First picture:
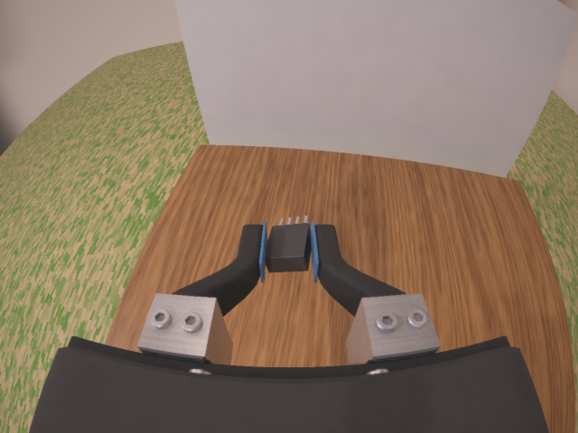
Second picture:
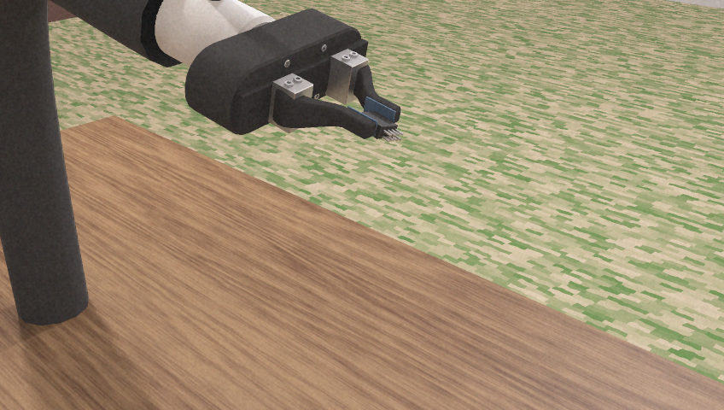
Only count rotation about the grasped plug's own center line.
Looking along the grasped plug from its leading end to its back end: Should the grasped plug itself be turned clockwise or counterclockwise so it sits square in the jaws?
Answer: Counterclockwise

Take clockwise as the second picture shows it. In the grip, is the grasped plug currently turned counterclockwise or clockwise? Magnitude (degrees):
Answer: 14° clockwise

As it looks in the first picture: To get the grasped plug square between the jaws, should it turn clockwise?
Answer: Yes

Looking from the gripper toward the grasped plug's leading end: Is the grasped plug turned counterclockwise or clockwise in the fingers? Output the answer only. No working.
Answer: Counterclockwise
